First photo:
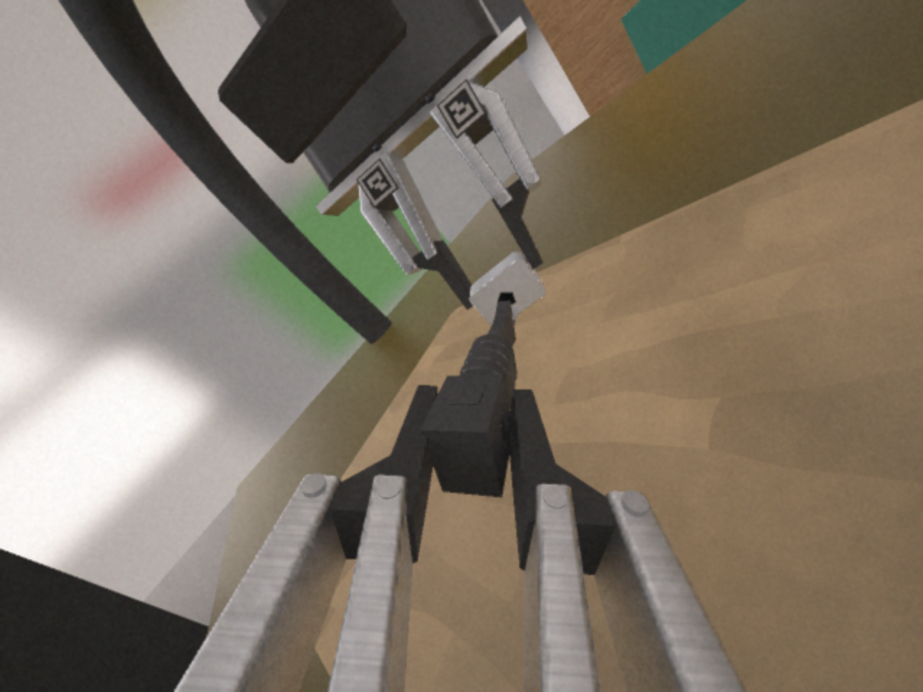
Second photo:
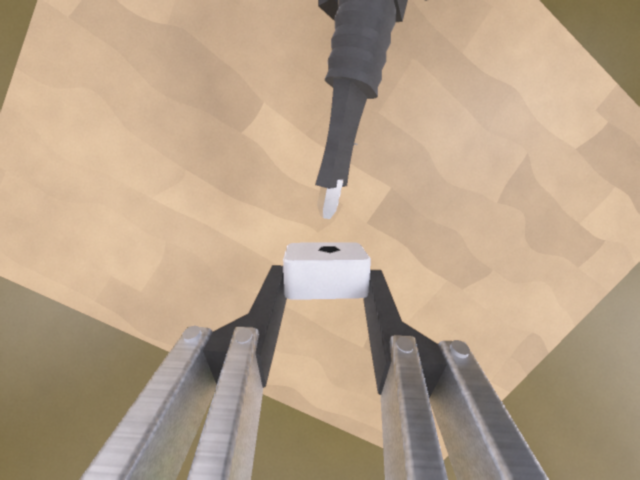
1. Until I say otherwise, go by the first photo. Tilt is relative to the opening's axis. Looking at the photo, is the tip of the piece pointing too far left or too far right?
It's pointing too far right.
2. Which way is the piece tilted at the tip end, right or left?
Right
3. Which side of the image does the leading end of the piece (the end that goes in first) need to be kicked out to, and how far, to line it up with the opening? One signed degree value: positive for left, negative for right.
11°
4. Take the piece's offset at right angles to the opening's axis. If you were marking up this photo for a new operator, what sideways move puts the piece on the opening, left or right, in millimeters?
Left, 1.4 mm
